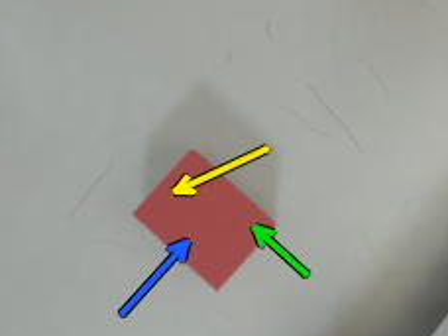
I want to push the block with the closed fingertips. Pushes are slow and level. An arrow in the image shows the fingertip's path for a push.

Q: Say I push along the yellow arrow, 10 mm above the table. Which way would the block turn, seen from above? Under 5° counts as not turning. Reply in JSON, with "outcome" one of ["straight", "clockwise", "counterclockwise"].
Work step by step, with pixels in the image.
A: The push goes from [266, 149] to [176, 191].
In the image, it goes mostly left.
The center of mass is at [206, 218].
The push's line passes above the center of mass.
Pushing left, above the center of mass, turns it counterclockwise.
Answer: {"outcome": "counterclockwise"}
